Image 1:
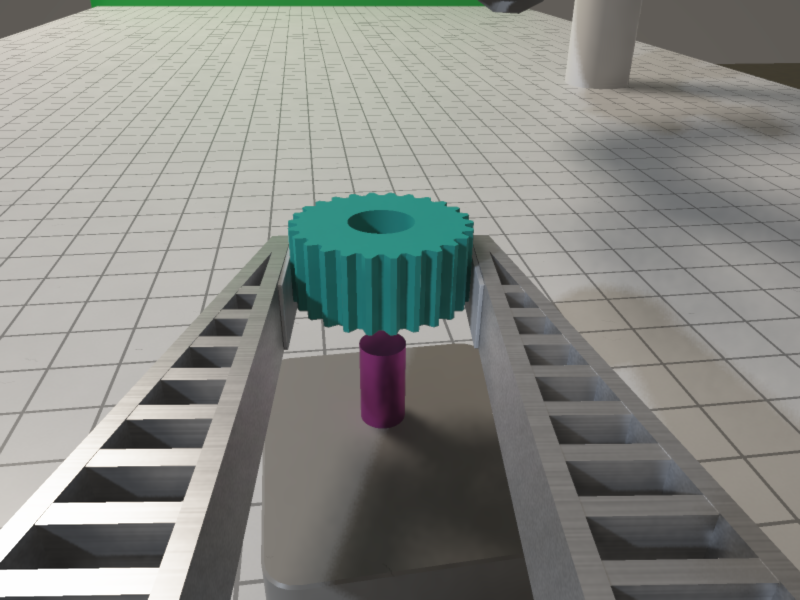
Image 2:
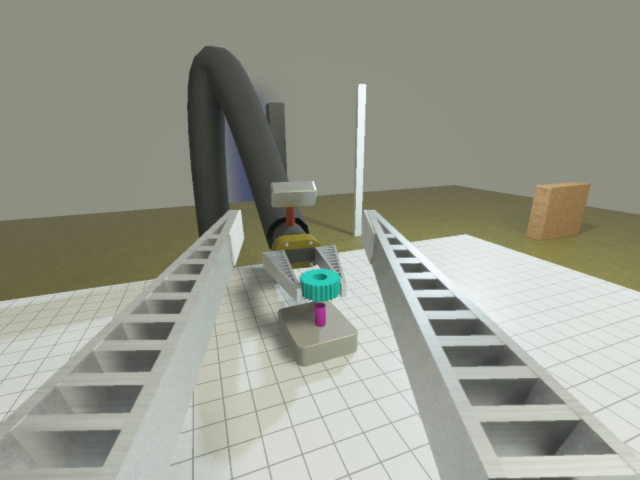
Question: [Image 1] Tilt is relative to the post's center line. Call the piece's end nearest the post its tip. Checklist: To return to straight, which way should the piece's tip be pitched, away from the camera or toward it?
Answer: The tip should be pitched 2° away from the camera.
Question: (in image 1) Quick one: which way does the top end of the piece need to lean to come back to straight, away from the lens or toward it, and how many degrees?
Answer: Toward the lens, 2°
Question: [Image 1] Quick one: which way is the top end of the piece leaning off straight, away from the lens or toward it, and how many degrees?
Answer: Away from the lens, 2°
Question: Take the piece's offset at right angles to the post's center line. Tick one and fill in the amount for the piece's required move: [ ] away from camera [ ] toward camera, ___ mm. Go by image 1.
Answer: Away from camera, 0.7 mm
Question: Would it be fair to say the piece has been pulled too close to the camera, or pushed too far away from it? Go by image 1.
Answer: pulled
